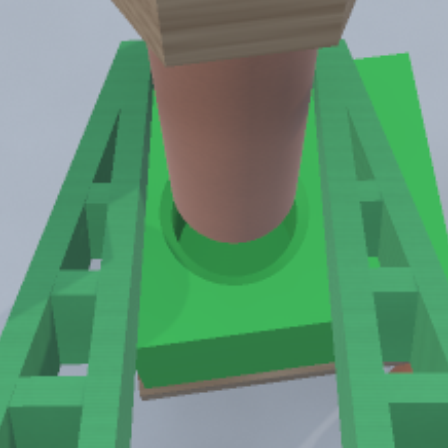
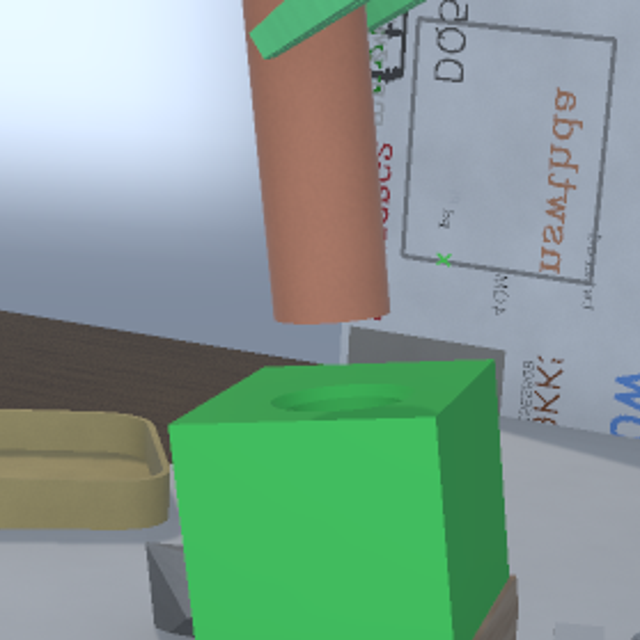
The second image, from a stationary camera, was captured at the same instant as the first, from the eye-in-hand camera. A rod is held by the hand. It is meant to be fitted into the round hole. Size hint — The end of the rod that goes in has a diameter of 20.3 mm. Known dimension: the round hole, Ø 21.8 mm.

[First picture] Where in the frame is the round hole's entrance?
[234, 210]
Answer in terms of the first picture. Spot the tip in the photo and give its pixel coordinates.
[234, 181]
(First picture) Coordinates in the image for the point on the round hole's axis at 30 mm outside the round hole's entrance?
[233, 154]
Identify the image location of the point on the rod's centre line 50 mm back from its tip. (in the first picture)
[233, 60]
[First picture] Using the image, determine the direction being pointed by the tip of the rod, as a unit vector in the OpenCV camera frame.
[0.00, 0.42, 0.91]
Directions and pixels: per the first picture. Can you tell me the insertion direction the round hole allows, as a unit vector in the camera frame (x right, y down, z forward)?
[0.00, 0.42, 0.91]
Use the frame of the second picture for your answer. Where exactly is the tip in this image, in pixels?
[332, 315]
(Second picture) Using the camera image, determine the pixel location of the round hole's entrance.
[343, 397]
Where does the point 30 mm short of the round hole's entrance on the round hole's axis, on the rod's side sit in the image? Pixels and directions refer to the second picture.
[327, 224]
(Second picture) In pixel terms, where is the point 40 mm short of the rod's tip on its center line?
[310, 75]
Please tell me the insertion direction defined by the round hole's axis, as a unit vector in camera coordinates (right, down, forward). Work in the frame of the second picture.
[0.06, 0.95, 0.32]
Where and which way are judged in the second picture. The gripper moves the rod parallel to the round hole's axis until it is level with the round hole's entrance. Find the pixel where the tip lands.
[340, 397]
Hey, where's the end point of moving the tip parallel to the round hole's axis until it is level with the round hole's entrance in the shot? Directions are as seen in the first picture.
[234, 206]
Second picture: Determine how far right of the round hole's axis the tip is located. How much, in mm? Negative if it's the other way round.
-0.6
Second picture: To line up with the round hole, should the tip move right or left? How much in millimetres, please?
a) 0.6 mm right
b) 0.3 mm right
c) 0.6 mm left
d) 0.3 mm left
a
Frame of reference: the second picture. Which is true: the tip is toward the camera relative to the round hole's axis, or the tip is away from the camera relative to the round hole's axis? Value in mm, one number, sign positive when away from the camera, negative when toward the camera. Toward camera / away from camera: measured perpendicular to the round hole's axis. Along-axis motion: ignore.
0.2
